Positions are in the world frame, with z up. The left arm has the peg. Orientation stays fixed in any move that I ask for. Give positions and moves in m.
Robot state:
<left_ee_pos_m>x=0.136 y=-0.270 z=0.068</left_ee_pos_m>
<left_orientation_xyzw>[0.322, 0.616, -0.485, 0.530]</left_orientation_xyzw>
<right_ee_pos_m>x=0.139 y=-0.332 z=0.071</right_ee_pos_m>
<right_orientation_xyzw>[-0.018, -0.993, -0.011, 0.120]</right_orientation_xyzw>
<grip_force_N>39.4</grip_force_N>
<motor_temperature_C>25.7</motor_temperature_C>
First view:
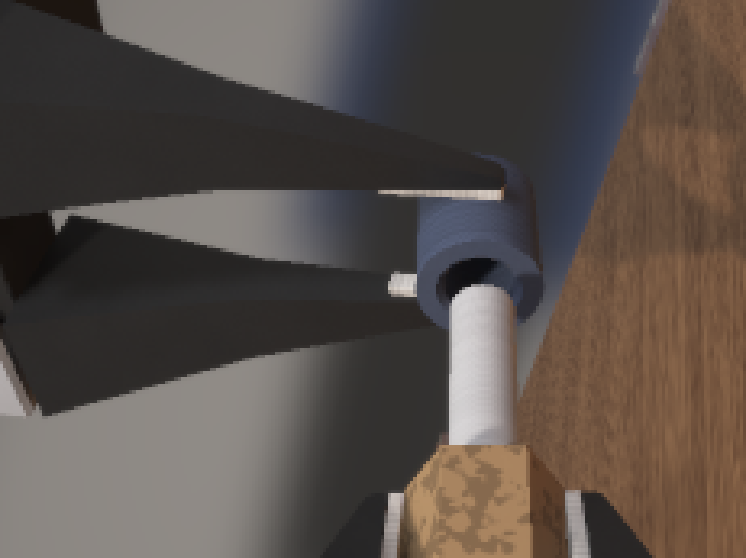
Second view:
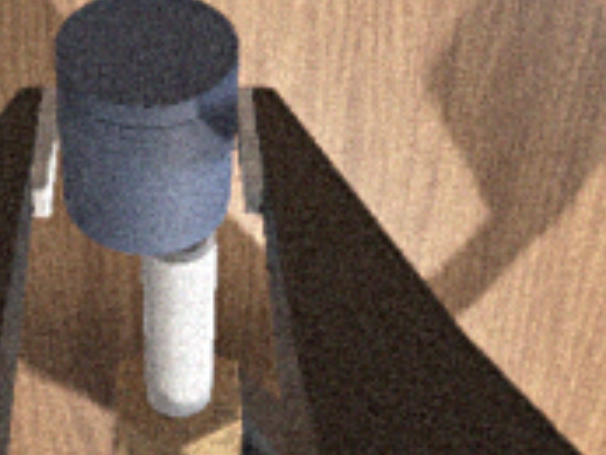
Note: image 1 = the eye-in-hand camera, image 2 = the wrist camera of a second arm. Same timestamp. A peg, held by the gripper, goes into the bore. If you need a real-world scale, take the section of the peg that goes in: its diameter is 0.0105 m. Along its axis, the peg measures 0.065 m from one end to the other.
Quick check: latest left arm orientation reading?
[0.322, 0.616, -0.485, 0.530]

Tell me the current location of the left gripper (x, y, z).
x=0.136 y=-0.270 z=0.068
